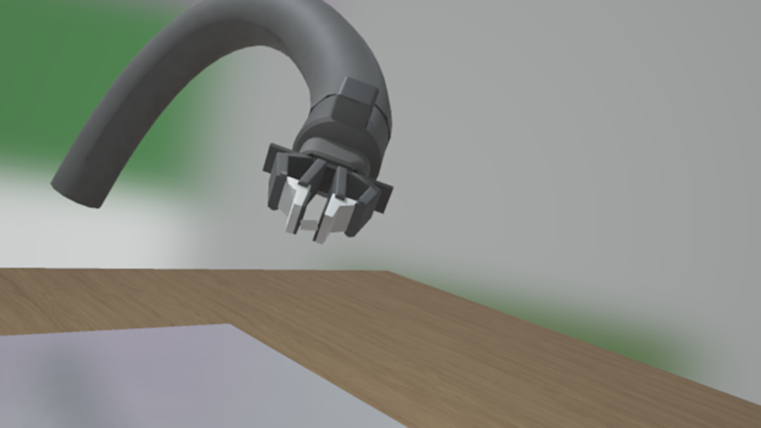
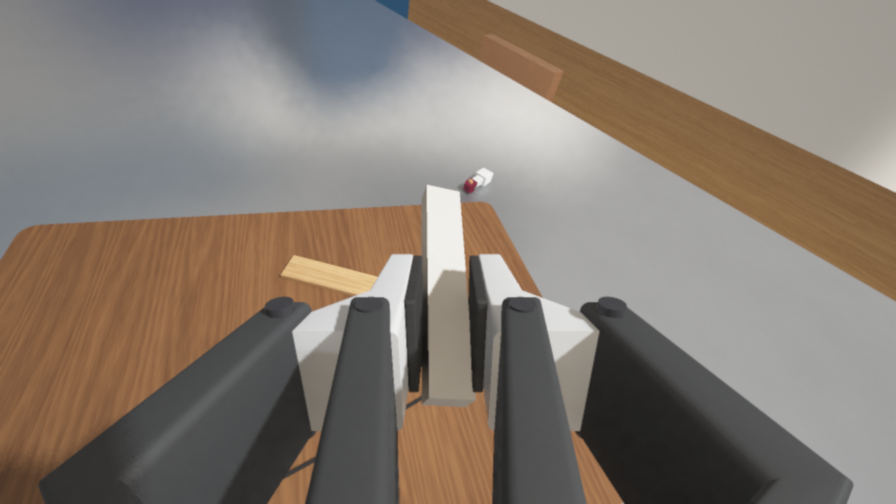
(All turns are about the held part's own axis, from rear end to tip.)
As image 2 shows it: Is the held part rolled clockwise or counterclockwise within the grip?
Clockwise
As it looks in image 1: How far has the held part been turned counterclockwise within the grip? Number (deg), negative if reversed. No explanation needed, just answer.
19
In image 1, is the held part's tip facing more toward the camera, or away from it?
Toward
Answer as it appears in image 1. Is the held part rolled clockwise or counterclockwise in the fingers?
Counterclockwise
